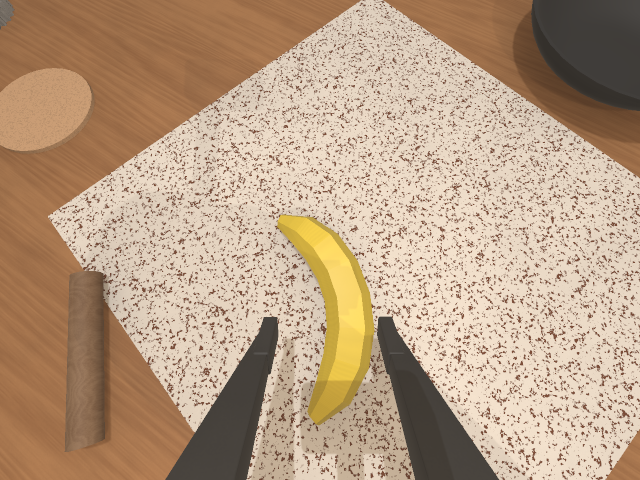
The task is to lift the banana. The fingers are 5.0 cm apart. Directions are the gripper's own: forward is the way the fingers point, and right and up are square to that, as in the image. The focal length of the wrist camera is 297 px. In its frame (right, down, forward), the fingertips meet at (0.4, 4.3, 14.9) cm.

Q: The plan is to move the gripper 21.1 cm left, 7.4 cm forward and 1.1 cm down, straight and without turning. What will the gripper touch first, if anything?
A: The rod

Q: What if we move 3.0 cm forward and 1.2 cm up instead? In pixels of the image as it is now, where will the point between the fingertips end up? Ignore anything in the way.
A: (327, 276)

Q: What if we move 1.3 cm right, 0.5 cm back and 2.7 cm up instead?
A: (356, 284)

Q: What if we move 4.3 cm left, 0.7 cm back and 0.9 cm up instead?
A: (235, 319)
